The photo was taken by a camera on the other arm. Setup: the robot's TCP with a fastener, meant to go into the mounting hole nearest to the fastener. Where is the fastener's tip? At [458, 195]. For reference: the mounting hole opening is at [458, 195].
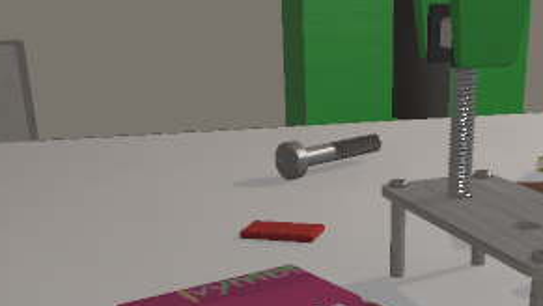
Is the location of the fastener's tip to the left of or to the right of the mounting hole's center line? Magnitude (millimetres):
0 mm
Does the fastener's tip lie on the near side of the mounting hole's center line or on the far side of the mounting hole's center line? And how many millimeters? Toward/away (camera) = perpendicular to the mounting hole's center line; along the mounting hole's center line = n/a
Hard to tell from this view: somewhere between 8 mm to the near side and 3 mm to the far side. A closer look or another angle would help.
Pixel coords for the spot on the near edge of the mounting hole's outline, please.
[458, 199]
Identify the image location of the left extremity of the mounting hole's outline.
[443, 195]
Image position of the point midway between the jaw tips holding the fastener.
[465, 63]
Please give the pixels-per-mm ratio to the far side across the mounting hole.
0.8
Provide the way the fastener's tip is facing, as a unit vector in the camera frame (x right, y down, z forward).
[0.02, 0.92, 0.40]
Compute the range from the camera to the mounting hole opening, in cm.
27.9 cm
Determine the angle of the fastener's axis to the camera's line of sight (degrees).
77 degrees
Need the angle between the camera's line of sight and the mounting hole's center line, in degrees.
76 degrees
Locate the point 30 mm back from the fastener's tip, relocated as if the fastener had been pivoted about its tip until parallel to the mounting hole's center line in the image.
[463, 97]
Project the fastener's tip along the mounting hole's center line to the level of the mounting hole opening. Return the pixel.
[458, 195]
